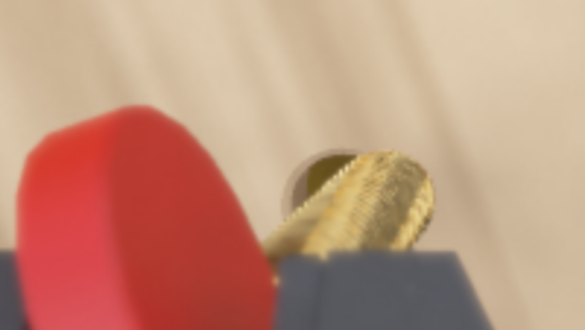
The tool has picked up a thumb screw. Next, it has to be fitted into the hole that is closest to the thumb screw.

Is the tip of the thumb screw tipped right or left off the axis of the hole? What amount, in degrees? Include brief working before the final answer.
Tip at (387, 197)
20 mm back along its center line: (307, 282)
If it were straight, that would be at (318, 304)
The difference has a component of 10.5 px left
At about 20.29 px/mm, that's 10.5 / 20.29 = 0.5 mm
Its rear end leans asin(0.5 / 20) = 1° that way, so its tip points right
=> 1° right

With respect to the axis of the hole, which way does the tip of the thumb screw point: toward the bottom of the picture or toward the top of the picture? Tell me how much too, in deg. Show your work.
Tip at (387, 197)
20 mm back along its center line: (307, 282)
If it were straight, that would be at (318, 304)
The difference has a component of 21.7 px toward the top of the picture
At about 19.4 px/mm, that's 21.7 / 19.4 = 1.1 mm
Its rear end leans asin(1.1 / 20) = 3° that way, so its tip points toward the bottom of the picture
=> 3° down

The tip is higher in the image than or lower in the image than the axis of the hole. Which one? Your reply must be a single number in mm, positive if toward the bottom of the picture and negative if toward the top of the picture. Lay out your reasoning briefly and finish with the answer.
Tip at (387, 197), hole at (345, 210)
Gap along the axis ≈ 5.3 mm
Pushed straight in, it lands at (401, 174)
Its miss has a component of 36.4 px toward the top of the picture
Scale that way ≈ 15.62 px/mm
Offset = 36.4 / 15.62 = 2.3 mm
=> -2.3

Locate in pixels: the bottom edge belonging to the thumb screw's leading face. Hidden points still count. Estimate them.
(388, 245)

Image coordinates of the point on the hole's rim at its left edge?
(289, 210)

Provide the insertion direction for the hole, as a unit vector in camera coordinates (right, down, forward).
[0.02, -0.26, 0.96]

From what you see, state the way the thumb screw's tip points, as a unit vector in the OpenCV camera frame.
[0.05, -0.21, 0.98]
